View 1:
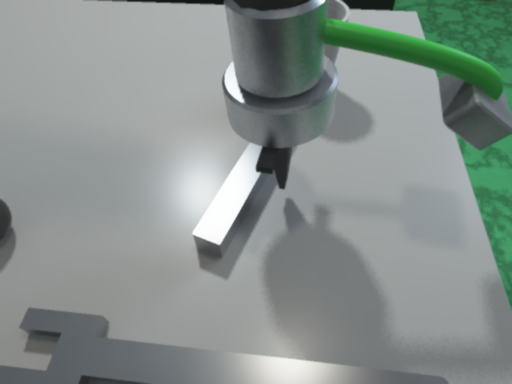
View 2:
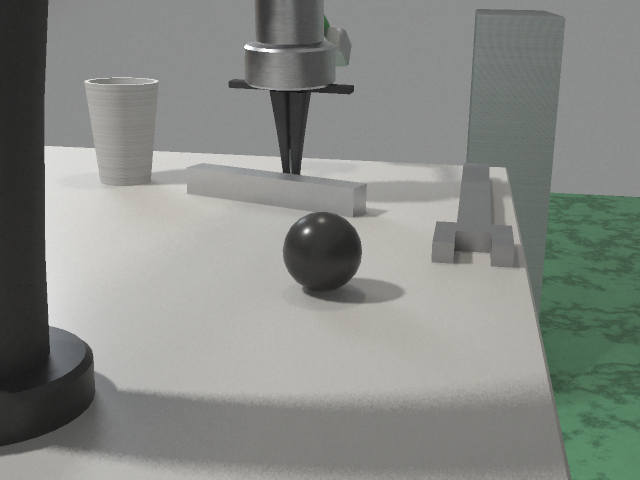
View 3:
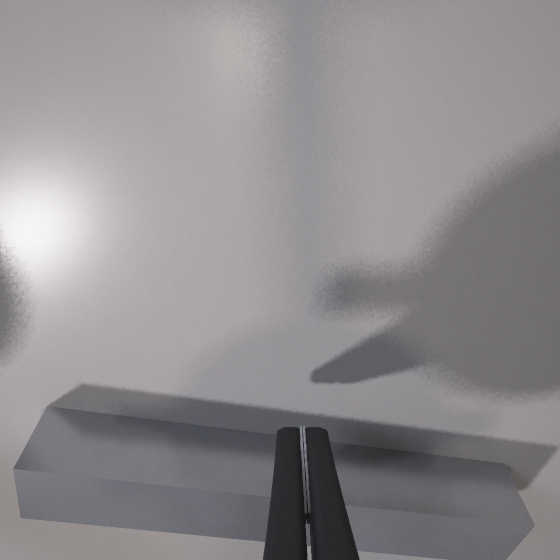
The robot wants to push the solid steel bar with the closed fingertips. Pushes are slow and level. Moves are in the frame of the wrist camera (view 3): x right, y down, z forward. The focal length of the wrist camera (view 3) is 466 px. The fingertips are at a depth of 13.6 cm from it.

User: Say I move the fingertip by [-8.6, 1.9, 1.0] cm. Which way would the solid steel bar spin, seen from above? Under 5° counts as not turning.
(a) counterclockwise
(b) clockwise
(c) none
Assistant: a
